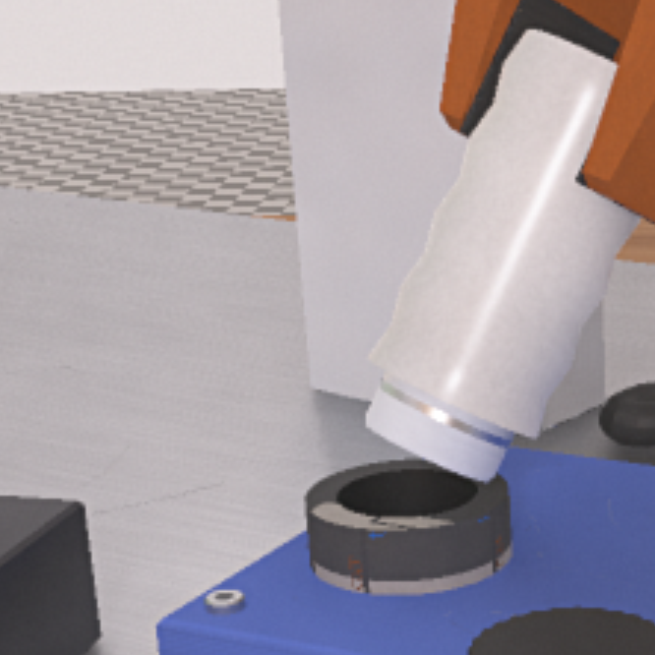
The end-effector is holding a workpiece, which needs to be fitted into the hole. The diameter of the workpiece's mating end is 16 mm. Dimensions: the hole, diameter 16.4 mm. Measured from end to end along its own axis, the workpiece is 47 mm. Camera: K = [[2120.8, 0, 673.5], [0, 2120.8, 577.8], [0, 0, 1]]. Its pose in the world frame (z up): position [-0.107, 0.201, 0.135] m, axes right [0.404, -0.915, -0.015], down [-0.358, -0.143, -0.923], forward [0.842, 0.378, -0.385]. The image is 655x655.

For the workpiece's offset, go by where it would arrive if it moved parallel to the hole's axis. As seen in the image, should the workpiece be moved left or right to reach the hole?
Left
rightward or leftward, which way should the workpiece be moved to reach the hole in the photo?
leftward
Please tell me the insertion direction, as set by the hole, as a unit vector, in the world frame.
[0.00, 0.00, -1.00]
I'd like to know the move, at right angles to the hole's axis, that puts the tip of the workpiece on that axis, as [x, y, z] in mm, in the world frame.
[1.7, 4.1, 0.0]
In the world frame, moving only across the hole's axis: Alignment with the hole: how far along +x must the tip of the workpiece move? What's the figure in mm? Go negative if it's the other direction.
2
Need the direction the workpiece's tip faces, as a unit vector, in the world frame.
[-0.41, 0.31, -0.86]
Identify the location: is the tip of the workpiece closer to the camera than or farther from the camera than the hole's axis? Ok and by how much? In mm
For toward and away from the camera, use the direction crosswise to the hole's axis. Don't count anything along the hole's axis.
4 mm closer
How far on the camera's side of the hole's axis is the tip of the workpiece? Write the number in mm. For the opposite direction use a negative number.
4
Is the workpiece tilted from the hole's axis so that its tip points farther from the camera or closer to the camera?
Closer
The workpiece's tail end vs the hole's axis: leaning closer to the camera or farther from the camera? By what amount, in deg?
13° farther
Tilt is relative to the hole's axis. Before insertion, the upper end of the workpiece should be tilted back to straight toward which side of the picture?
Left
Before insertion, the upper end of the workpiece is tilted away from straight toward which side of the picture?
Right
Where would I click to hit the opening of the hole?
(407, 492)
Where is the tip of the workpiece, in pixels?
(427, 452)
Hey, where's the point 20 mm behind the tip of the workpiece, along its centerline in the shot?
(502, 292)
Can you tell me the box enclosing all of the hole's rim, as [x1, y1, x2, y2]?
[336, 469, 477, 518]
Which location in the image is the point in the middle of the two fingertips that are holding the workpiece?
(564, 181)
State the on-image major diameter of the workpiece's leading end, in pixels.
135
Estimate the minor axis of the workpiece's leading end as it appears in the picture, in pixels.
13
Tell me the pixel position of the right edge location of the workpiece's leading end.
(488, 480)
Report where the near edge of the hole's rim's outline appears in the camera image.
(408, 517)
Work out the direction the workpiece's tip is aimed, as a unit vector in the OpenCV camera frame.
[-0.43, 0.90, 0.10]
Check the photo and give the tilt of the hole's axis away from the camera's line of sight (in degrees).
70
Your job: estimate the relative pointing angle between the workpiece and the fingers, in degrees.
0
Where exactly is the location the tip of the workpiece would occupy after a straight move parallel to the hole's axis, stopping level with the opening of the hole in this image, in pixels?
(430, 502)
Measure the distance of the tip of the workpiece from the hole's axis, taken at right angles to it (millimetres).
4
